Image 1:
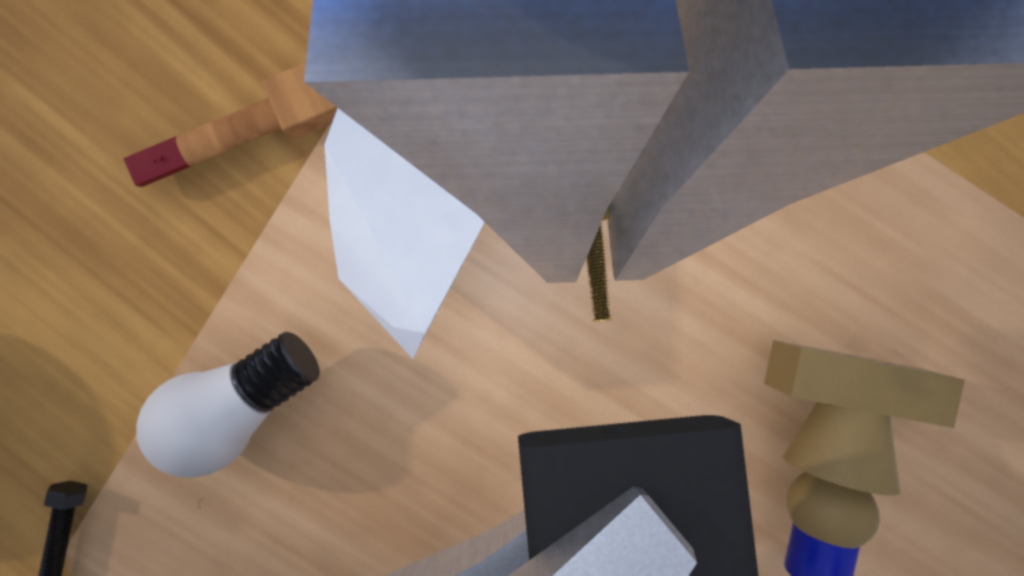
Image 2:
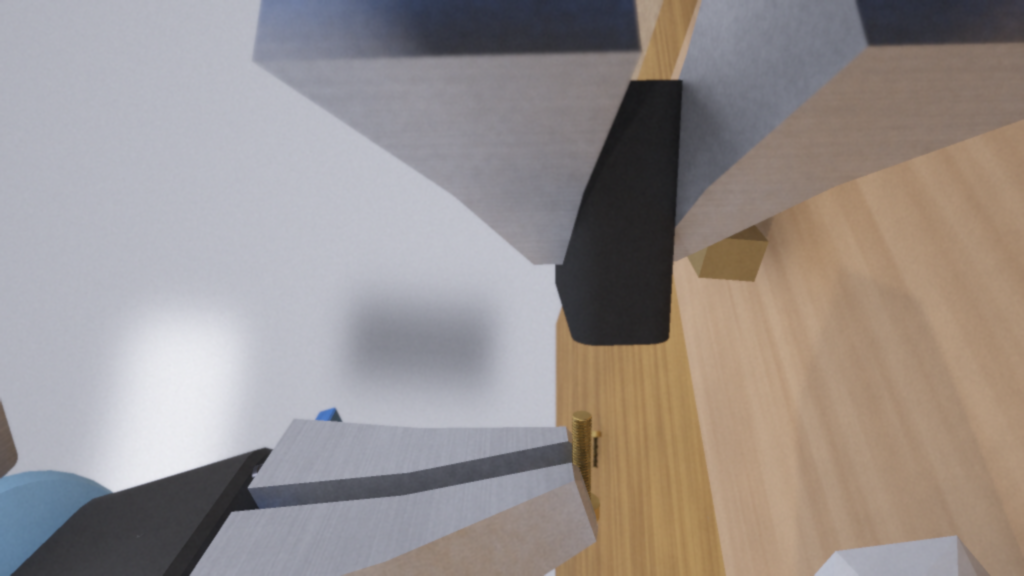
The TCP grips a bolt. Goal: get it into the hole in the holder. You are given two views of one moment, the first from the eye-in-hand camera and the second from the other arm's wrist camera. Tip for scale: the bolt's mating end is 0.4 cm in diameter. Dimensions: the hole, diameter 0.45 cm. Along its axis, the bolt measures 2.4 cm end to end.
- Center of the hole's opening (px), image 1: (619, 430)
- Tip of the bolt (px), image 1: (602, 321)
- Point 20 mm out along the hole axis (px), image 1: (608, 329)
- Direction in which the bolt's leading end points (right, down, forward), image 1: [0.10, 0.99, -0.07]
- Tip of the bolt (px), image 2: (582, 414)
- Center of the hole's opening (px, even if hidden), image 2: (604, 307)
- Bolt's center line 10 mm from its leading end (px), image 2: (581, 459)
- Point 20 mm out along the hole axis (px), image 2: (603, 402)
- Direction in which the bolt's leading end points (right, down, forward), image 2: [-0.02, -0.96, -0.26]
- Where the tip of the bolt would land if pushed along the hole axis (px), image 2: (582, 310)
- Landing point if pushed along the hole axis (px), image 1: (614, 435)

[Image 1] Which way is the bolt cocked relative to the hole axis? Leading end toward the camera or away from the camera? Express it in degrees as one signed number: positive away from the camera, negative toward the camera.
0

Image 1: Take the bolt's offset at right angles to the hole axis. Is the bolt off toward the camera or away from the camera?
toward the camera

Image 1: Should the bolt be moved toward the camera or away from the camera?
away from the camera

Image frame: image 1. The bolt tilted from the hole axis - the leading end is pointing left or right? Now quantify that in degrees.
0 deg

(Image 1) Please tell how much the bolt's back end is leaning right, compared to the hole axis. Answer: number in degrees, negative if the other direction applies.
0
